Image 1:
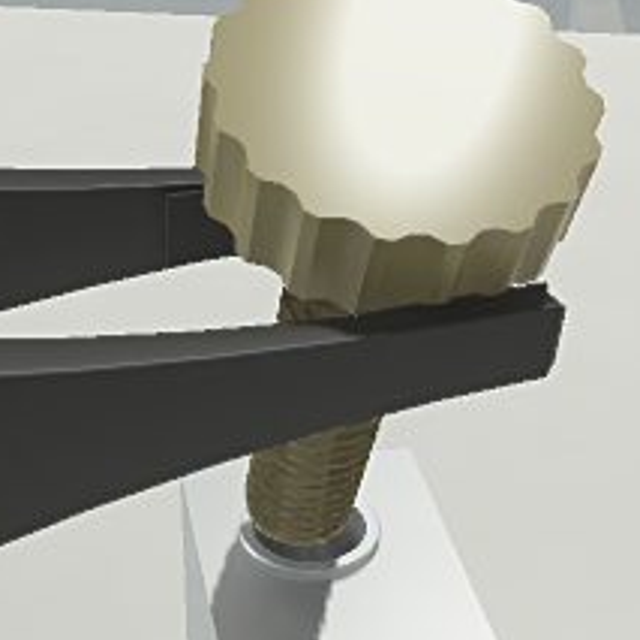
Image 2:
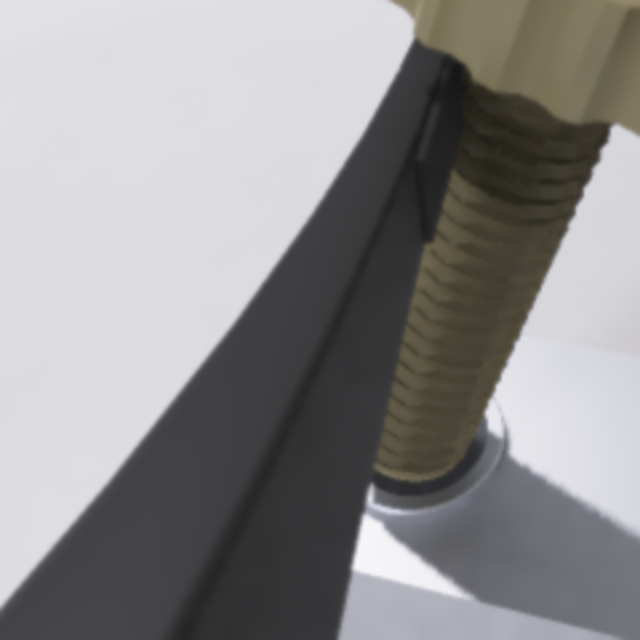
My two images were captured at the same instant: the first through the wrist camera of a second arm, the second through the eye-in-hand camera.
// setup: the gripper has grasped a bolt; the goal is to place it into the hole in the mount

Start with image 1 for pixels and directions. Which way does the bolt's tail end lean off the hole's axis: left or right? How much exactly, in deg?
right, 7°
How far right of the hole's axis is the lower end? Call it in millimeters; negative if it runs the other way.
-2.3
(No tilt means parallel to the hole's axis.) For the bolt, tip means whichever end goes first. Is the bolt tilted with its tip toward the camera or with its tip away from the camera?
It's tilted 20° with its tip away from the camera.
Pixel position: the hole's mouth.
(309, 525)
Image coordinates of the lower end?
(297, 501)
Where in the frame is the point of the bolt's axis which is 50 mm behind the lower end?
(347, 312)
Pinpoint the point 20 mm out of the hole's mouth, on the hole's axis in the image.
(313, 431)
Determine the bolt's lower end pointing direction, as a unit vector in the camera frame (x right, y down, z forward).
[-0.11, 0.44, 0.89]
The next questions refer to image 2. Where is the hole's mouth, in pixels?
(421, 435)
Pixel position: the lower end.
(408, 422)
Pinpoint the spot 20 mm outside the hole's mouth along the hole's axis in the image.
(407, 337)
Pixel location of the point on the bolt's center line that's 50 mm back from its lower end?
(508, 171)
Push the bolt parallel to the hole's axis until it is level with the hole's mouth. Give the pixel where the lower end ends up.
(412, 447)
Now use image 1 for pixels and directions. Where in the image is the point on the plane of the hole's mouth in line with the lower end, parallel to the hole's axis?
(296, 525)
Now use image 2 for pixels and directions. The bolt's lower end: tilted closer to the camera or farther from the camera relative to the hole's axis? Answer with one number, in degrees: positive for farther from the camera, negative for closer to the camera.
8
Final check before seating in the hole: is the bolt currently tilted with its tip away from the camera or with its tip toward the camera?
It is tilted with its tip 8° away from the camera.
